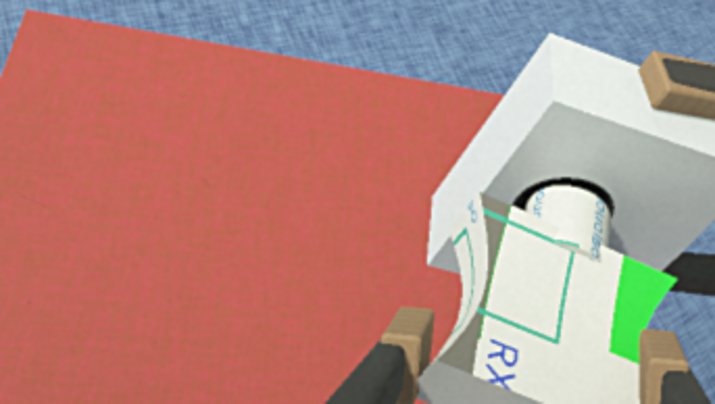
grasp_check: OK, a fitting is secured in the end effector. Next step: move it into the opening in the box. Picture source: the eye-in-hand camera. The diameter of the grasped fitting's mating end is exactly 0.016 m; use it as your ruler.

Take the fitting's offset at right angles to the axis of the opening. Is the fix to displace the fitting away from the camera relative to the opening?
Yes
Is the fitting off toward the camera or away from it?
toward
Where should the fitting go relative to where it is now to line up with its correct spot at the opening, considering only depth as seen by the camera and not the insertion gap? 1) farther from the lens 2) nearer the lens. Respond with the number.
1
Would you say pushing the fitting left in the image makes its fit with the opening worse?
No
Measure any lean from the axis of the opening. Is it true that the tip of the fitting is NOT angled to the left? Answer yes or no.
yes
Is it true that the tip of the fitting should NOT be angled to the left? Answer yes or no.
no
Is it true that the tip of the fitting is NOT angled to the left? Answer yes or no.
yes
